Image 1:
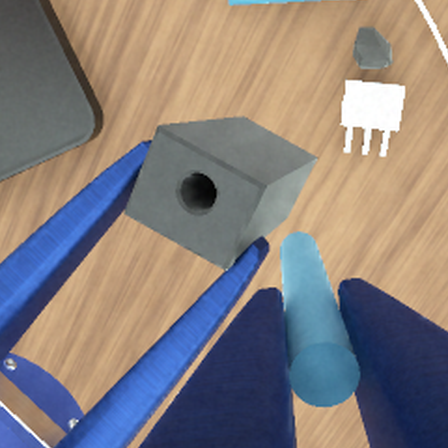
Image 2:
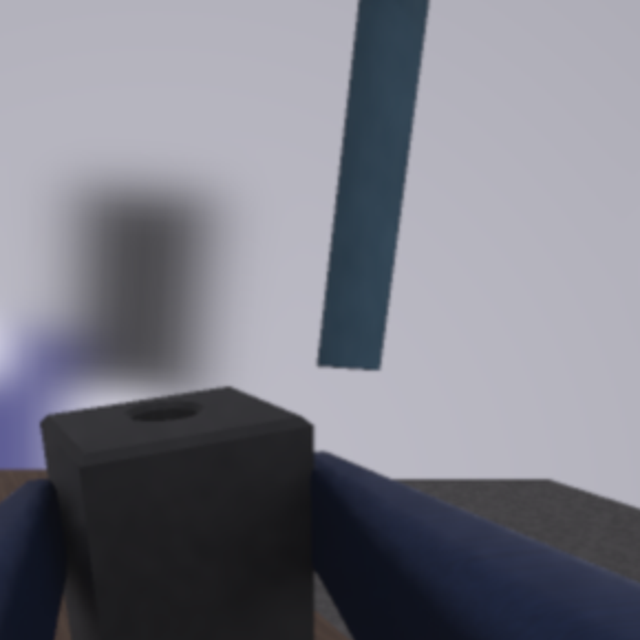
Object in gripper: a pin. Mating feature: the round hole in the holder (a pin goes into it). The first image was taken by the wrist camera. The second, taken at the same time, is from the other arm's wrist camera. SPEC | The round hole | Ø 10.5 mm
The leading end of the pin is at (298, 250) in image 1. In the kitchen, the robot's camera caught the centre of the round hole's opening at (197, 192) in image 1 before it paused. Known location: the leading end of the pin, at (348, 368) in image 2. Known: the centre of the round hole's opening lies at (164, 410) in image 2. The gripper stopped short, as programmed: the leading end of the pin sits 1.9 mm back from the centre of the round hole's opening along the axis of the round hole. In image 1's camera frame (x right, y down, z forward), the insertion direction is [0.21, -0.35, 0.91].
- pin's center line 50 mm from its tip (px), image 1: (310, 304)
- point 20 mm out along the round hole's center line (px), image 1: (170, 204)
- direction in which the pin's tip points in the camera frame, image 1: [-0.02, -0.34, 0.94]
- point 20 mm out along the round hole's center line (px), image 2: (153, 273)
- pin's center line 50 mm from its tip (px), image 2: (390, 26)
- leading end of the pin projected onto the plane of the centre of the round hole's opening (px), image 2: (347, 380)
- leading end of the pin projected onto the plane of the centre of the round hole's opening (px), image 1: (300, 249)
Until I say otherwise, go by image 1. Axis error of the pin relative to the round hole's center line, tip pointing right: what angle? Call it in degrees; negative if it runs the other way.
-13
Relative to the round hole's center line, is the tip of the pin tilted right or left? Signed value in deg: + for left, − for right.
13
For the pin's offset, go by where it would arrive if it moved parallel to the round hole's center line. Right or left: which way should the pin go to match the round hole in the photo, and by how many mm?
Left, 28.9 mm
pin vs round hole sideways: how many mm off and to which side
28.9 mm, right
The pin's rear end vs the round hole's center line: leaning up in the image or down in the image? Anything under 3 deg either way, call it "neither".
neither
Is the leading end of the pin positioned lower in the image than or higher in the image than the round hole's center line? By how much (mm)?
lower, 14.3 mm
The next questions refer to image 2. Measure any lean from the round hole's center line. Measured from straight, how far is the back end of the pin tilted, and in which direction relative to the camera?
11°, away from the camera
